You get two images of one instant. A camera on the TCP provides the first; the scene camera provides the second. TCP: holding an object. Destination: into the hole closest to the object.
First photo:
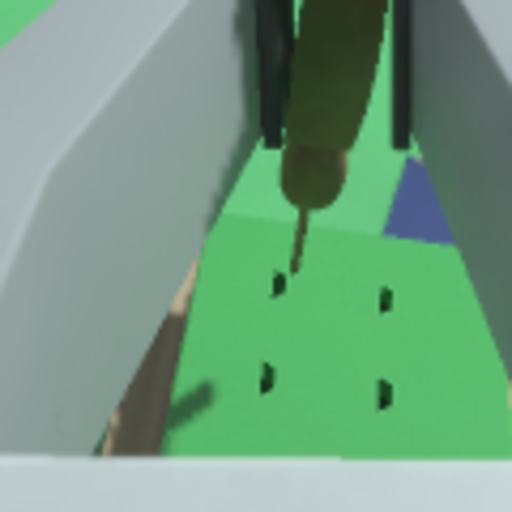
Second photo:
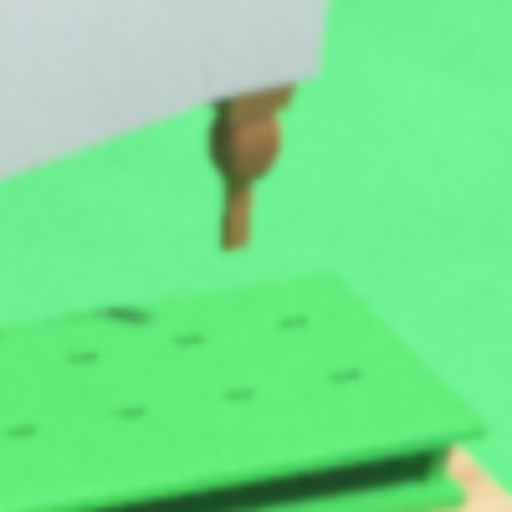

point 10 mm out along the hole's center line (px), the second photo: (201, 282)
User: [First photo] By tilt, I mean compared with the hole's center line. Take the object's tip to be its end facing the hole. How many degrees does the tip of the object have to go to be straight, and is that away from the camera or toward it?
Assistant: 8.7°, toward the camera
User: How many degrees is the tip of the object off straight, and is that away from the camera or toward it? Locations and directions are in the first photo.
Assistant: 8.7°, away from the camera
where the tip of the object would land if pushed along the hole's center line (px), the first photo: (278, 357)
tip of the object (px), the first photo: (295, 262)
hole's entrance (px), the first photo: (268, 378)
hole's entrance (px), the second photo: (188, 340)
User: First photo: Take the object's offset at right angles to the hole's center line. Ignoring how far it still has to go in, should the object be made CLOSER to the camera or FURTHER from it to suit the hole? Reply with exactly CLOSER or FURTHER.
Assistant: CLOSER
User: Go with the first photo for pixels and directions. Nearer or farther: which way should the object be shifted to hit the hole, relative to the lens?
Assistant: Nearer
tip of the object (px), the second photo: (236, 247)
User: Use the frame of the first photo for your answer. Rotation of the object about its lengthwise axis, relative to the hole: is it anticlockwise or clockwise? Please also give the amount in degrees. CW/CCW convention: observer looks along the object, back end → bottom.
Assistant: Unclear from this view: somewhere between 29.0° clockwise and 6.0° anticlockwise. A closer look or another angle would help.
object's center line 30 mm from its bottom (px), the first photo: (329, 80)
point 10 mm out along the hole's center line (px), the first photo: (278, 317)
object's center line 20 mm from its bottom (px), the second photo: (245, 129)
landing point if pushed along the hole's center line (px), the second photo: (214, 339)
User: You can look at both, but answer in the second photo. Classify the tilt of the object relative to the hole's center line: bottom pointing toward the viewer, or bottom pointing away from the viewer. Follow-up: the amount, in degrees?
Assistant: away, 4.9°
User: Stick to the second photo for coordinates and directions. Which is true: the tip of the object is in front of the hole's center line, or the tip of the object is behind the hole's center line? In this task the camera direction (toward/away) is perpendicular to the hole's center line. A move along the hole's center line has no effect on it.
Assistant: behind
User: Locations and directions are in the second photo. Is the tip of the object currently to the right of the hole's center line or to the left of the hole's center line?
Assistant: right
